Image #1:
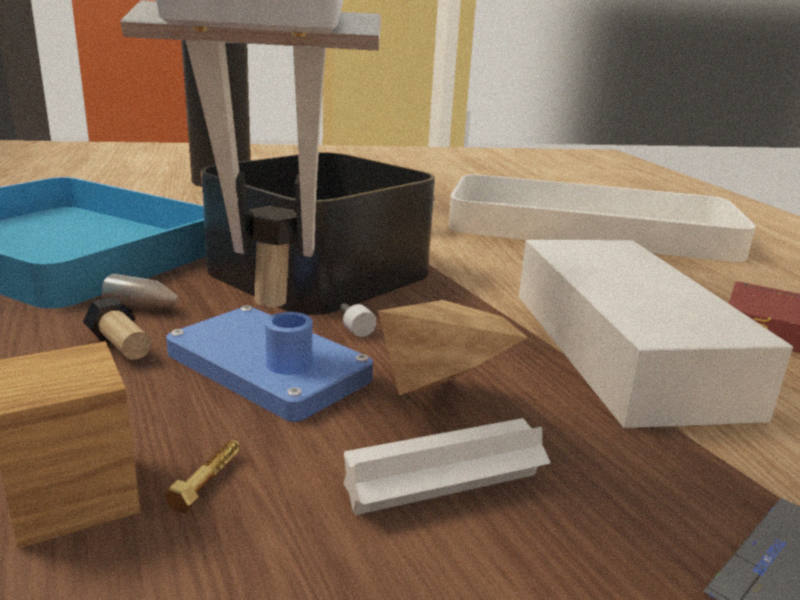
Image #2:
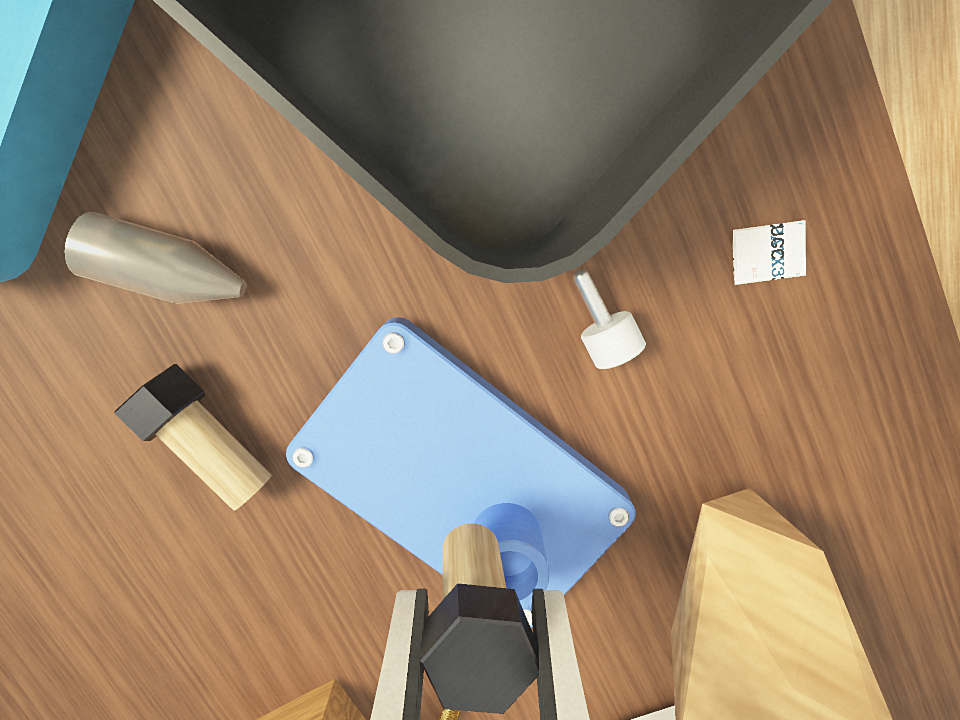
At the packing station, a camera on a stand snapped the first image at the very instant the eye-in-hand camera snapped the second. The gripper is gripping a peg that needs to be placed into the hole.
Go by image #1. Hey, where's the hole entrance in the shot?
(288, 321)

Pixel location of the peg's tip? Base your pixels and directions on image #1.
(270, 300)

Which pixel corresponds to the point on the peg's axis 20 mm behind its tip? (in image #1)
(272, 260)

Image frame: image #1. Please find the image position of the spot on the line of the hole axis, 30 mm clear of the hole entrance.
(288, 258)

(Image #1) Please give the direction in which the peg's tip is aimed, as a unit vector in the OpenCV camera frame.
[-0.12, 0.92, 0.38]

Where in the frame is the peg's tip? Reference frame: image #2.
(470, 548)

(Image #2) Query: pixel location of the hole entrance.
(509, 577)

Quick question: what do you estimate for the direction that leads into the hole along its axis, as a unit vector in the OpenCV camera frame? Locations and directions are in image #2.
[0.00, -0.23, 0.97]

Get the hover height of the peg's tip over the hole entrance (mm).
4.9

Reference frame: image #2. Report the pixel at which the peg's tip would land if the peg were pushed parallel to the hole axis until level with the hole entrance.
(470, 539)

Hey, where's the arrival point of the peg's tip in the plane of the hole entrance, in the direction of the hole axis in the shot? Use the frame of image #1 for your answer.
(270, 310)

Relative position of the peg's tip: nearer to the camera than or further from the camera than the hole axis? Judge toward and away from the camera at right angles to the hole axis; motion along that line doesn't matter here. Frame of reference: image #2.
nearer

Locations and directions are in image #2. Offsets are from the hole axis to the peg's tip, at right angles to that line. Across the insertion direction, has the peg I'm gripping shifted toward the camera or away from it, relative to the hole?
It has shifted toward the camera.

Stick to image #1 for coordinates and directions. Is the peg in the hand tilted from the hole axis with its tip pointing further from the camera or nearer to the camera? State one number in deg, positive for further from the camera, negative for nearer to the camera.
1
